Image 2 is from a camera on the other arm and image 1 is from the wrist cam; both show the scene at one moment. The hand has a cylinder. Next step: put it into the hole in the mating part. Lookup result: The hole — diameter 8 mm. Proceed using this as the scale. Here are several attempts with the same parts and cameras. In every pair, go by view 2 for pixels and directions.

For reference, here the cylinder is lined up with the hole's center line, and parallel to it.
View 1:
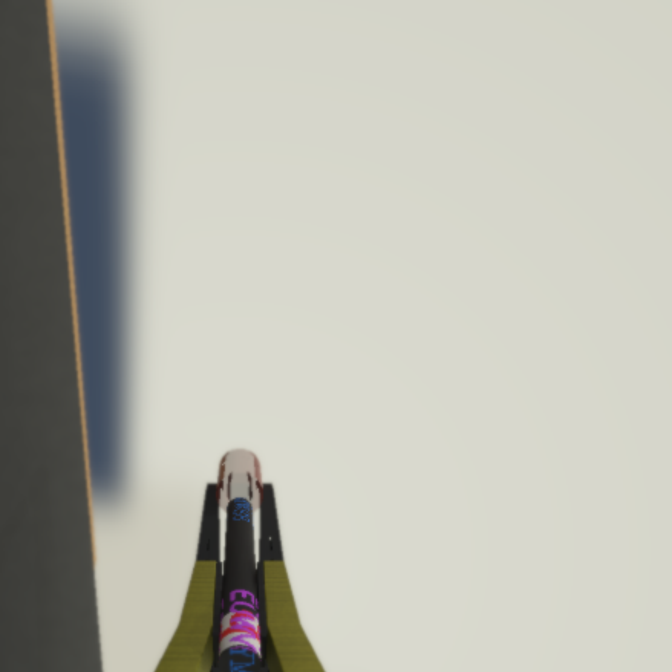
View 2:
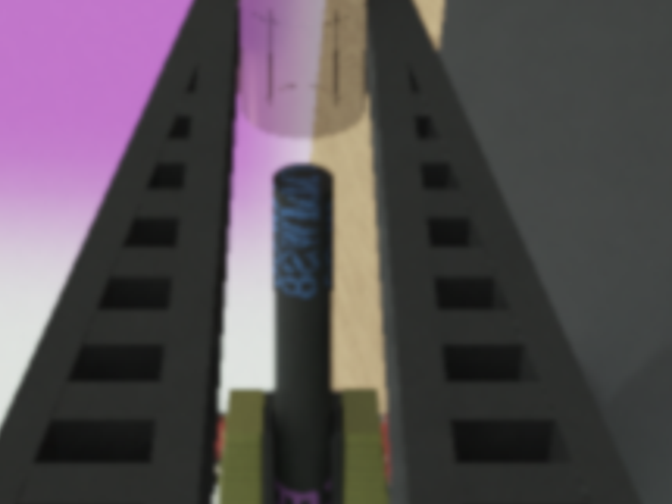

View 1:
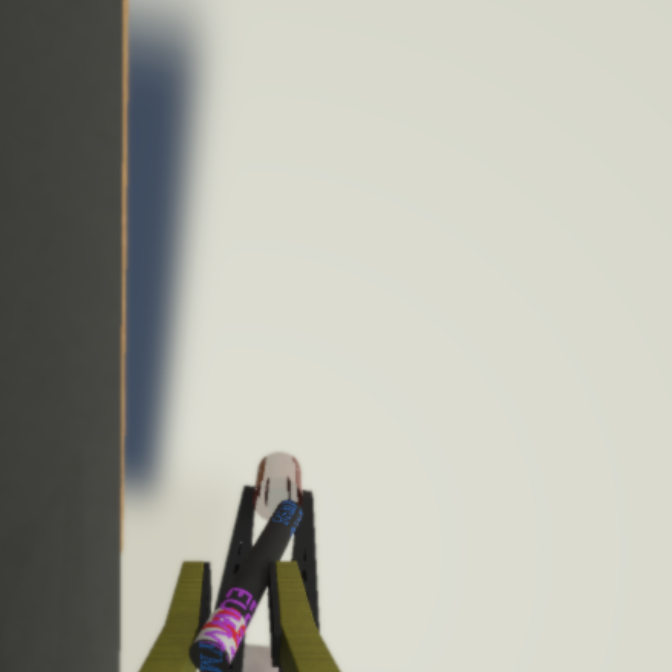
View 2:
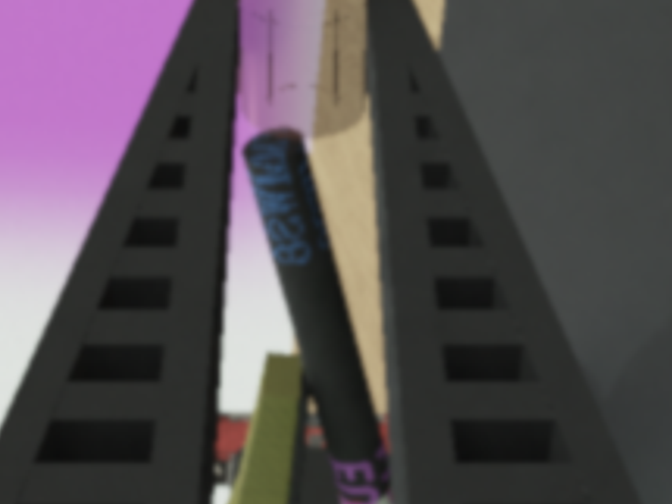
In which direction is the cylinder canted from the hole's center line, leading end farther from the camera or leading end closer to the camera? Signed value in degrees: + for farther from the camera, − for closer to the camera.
1
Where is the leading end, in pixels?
(272, 145)

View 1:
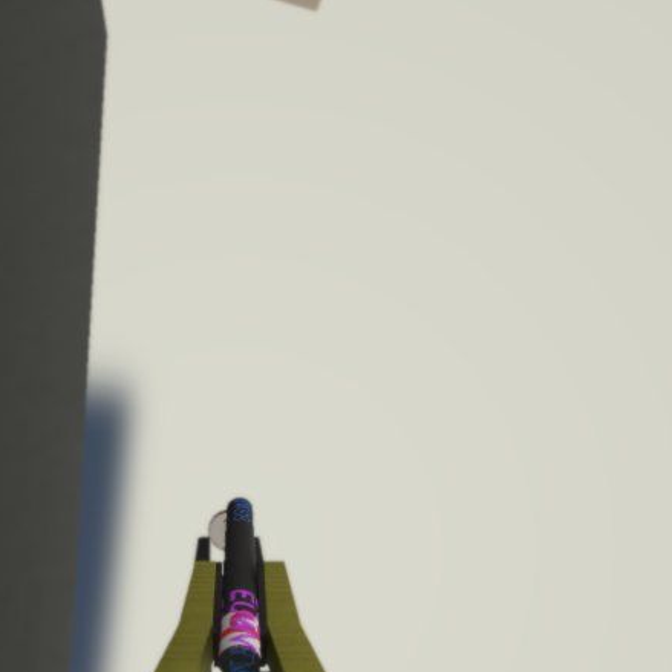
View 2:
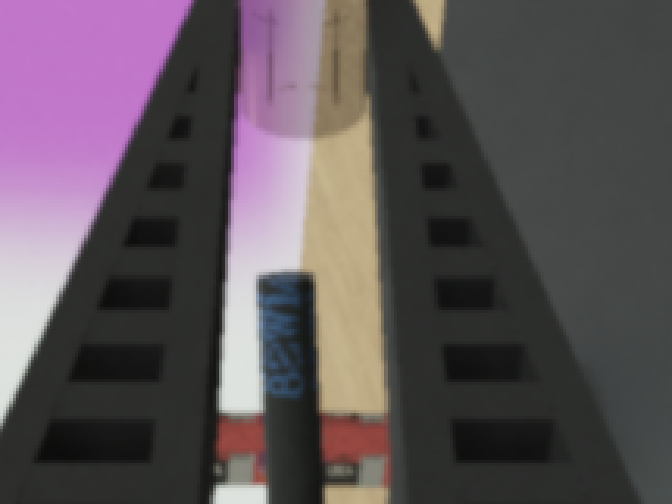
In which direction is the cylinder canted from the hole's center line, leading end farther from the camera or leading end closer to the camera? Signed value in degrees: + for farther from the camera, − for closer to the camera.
28
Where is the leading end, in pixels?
(285, 276)

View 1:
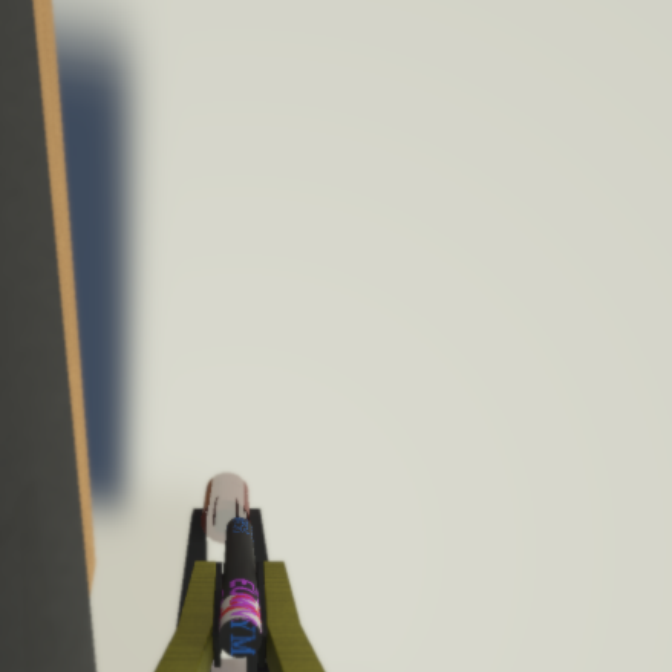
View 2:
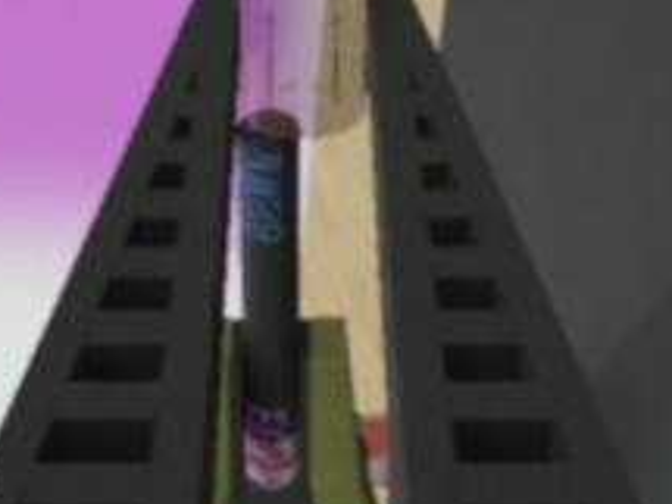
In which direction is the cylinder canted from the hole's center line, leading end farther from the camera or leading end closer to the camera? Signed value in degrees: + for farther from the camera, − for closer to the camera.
-10
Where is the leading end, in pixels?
(268, 129)
